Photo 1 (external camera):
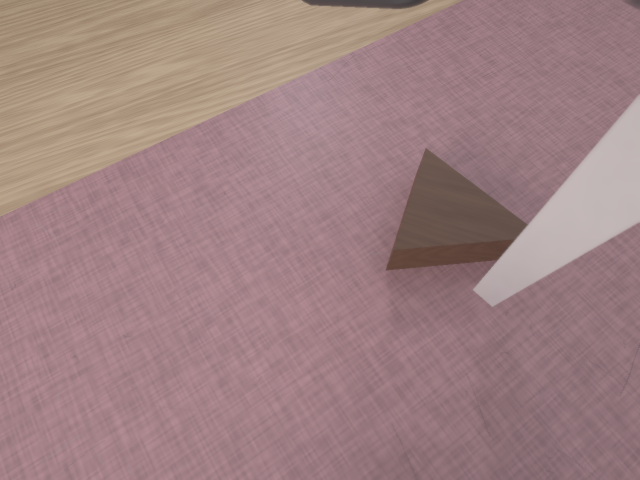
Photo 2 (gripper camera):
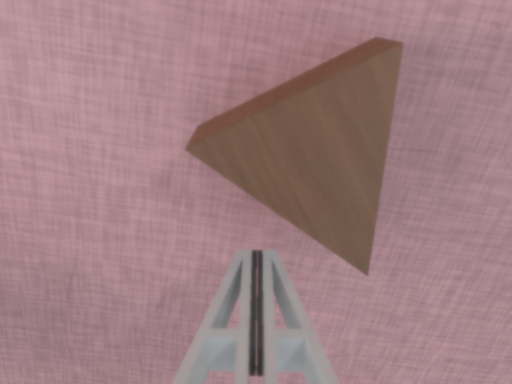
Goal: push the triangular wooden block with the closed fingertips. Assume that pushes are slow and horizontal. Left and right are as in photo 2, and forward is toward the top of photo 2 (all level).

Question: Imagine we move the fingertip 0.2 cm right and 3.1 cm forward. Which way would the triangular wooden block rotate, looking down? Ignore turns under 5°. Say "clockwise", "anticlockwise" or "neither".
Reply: clockwise
